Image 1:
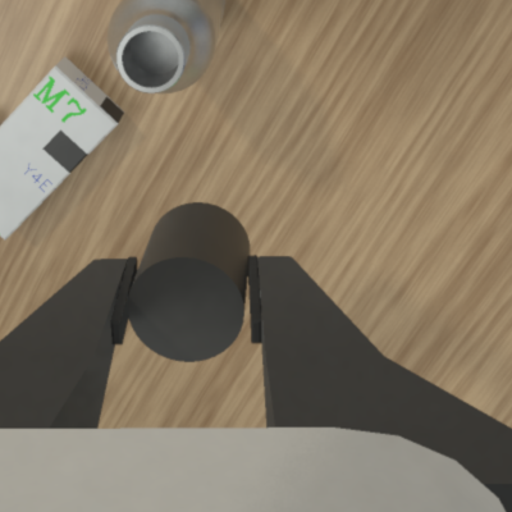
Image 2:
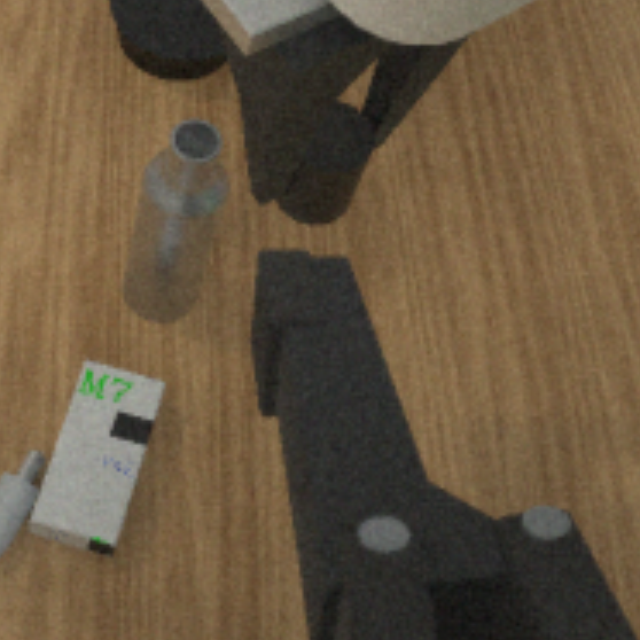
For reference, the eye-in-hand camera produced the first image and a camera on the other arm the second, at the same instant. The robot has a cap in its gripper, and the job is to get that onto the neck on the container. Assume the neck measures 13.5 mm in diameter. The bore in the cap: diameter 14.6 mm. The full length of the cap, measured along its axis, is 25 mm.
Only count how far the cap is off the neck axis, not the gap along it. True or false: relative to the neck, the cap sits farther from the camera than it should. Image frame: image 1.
True
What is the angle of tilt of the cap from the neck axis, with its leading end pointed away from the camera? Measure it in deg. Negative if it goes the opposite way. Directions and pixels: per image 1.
-1
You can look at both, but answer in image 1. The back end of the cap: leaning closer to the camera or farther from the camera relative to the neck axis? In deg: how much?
1° farther
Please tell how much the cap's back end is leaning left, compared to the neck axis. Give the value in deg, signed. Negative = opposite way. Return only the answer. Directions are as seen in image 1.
2
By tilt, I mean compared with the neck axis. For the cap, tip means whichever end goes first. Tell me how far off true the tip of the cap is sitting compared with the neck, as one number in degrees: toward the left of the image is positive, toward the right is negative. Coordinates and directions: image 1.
-2°
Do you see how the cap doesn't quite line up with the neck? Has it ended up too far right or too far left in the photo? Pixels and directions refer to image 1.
It's ended up too far right.
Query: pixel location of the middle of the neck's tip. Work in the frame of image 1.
[150, 59]
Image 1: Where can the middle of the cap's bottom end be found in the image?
[199, 248]
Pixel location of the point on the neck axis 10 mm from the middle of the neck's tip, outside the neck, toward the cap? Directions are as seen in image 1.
[144, 70]
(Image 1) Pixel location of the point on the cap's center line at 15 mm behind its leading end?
[191, 284]
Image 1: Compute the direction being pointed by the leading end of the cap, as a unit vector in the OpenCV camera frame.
[0.11, -0.35, 0.93]
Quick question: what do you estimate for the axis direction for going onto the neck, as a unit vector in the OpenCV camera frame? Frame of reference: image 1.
[0.07, -0.35, 0.93]
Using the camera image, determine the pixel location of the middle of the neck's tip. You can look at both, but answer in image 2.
[196, 140]
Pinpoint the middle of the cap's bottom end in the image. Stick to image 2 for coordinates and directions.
[312, 190]
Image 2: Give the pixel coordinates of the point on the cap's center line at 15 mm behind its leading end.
[324, 157]
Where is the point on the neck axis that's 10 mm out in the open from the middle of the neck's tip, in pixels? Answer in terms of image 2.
[201, 118]
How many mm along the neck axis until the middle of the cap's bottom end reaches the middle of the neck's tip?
15.7 mm
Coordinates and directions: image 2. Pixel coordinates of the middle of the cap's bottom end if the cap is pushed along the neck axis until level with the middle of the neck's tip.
[299, 223]
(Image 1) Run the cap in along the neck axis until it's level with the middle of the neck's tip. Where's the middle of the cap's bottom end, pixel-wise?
[204, 218]
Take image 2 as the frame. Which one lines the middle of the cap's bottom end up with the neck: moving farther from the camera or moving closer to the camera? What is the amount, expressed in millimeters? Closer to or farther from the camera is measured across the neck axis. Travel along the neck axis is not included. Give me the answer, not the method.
14.9 mm farther
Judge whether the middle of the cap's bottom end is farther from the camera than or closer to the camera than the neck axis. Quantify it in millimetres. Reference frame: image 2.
14.9 mm closer
